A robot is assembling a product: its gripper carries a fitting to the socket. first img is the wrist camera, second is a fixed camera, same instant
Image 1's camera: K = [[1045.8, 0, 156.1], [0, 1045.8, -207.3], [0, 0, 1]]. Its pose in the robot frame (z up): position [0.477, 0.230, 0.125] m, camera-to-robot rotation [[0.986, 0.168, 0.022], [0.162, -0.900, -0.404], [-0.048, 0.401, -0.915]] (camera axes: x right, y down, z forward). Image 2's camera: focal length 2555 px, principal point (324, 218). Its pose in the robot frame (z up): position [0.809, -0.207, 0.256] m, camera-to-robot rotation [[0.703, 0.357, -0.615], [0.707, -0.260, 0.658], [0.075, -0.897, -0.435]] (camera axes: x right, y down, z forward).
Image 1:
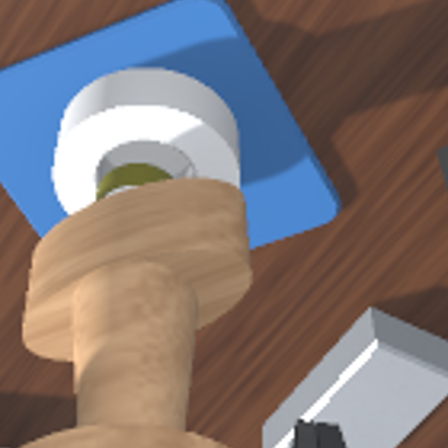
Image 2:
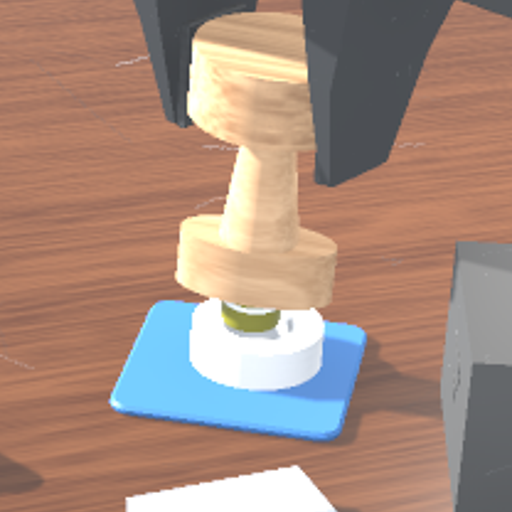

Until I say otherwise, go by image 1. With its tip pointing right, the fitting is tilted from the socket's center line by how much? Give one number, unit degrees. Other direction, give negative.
-2
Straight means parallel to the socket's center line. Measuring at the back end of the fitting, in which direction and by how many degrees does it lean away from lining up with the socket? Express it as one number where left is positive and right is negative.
-2°
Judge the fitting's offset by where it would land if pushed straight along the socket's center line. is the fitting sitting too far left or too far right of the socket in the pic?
too far left
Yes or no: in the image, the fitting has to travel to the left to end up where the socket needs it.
No
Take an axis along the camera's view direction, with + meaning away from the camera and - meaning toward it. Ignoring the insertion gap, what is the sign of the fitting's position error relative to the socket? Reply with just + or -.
+
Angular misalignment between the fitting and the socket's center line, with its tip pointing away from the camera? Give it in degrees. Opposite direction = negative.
0
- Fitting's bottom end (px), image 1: (138, 193)
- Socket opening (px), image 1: (146, 179)
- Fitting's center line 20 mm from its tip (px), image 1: (134, 314)
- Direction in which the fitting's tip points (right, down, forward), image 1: [0.01, -0.40, 0.91]
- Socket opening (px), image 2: (258, 322)
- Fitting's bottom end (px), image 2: (250, 318)
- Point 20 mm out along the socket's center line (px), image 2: (264, 234)
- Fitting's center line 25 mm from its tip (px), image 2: (261, 209)
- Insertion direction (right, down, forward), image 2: [-0.08, 0.90, 0.44]
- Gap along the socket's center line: 1.2 mm
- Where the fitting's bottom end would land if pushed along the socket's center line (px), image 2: (249, 323)
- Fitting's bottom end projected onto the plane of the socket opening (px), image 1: (139, 187)
